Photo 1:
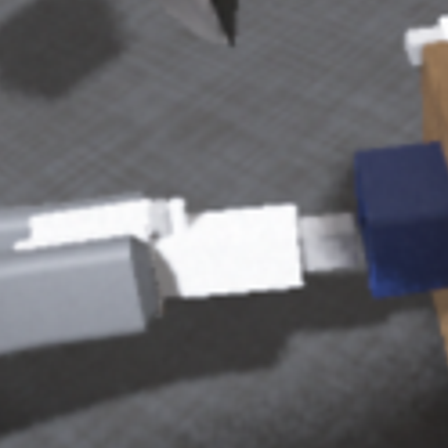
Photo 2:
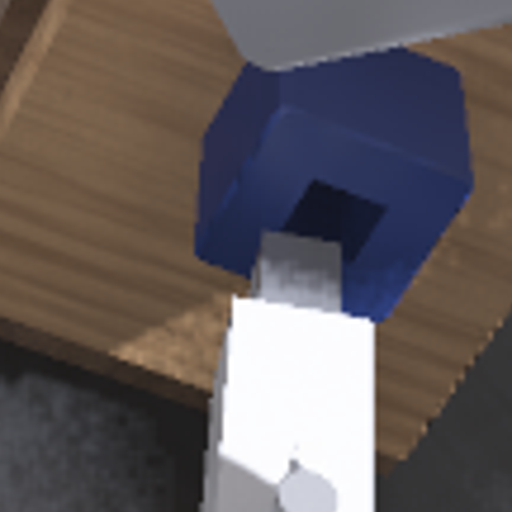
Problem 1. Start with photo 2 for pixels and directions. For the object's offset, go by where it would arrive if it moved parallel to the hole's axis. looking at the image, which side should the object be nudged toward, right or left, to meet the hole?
right

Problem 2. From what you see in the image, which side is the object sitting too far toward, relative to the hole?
The left

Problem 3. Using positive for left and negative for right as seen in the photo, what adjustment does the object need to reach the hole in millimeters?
-2.9 mm

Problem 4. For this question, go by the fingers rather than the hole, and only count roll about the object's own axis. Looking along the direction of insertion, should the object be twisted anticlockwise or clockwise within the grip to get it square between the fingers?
anticlockwise

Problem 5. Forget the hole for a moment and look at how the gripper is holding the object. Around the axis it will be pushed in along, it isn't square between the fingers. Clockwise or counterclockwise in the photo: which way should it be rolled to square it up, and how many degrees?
counterclockwise, 11 degrees

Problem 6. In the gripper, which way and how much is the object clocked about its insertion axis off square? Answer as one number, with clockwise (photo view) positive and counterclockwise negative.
11°

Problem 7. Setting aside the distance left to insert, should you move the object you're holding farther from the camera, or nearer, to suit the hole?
Nearer

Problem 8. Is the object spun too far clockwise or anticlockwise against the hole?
anticlockwise

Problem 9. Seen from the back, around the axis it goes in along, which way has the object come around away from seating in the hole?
Counterclockwise
